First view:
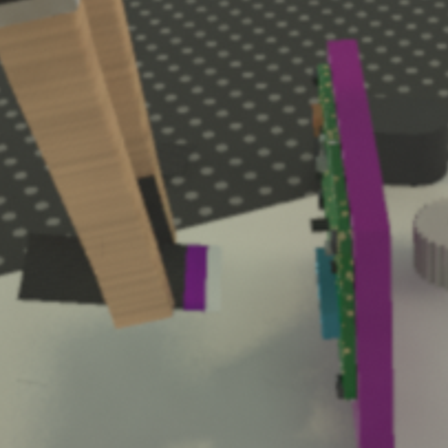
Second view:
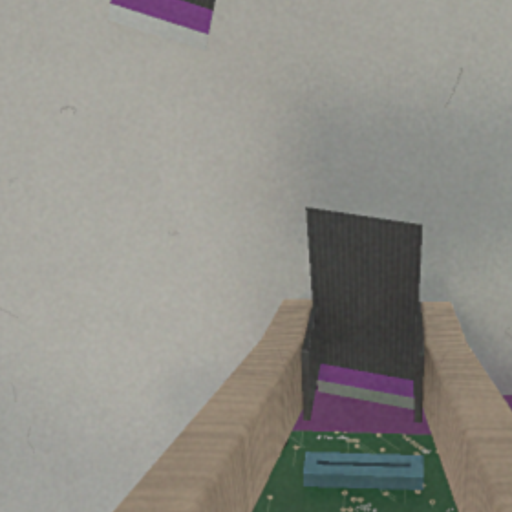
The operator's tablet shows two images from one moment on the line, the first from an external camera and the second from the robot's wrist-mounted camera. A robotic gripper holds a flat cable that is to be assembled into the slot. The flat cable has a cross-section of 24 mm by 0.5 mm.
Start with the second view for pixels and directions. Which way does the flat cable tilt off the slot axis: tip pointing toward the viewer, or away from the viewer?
Away
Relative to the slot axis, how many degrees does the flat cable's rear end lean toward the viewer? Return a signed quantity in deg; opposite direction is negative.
10
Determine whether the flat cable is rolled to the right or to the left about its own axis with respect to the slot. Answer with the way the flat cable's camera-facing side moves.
Left
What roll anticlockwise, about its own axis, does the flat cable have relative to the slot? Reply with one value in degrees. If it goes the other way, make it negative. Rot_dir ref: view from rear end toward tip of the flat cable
-13
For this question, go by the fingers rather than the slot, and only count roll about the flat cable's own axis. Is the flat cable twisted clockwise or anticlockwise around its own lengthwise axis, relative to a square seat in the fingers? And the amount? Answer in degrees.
Clockwise, 13 deg
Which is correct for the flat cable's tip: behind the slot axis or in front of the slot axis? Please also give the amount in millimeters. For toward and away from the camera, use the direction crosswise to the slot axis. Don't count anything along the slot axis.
In front, 7 mm
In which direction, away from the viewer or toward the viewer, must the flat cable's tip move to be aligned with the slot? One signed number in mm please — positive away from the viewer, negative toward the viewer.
7
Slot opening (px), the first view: [318, 291]
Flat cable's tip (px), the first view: [221, 278]
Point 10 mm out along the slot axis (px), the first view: [283, 294]
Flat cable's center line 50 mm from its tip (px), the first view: [41, 267]
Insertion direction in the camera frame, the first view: [1.00, -0.05, 0.06]
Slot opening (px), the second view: [364, 463]
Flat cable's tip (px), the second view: [365, 399]
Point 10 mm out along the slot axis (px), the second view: [364, 435]
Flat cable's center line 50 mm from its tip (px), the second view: [363, 235]
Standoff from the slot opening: 27 mm
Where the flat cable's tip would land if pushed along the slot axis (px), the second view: [364, 481]
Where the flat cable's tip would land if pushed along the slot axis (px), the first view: [317, 271]
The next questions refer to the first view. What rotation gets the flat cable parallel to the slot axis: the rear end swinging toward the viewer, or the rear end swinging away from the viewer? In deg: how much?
Away, 7 deg
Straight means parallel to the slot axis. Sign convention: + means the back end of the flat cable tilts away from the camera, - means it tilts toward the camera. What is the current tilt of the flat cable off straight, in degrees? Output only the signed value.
-7
